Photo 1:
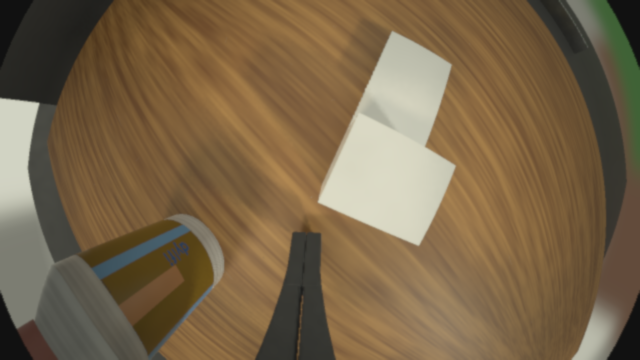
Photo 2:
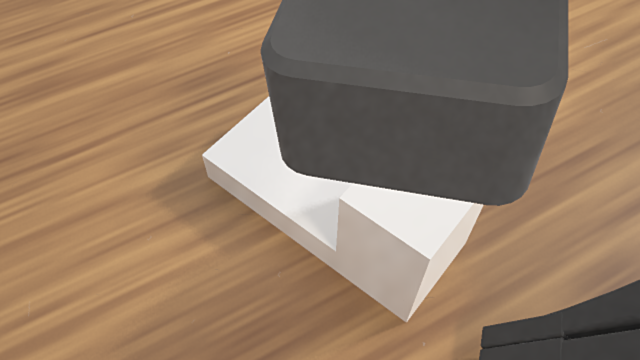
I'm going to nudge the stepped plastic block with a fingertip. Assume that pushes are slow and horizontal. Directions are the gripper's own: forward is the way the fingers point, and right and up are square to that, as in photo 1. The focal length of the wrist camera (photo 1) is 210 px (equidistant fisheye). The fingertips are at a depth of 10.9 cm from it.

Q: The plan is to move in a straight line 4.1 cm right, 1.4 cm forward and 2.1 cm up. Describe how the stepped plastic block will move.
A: It slides, and turns counterclockwise by about 15° (seen from above).
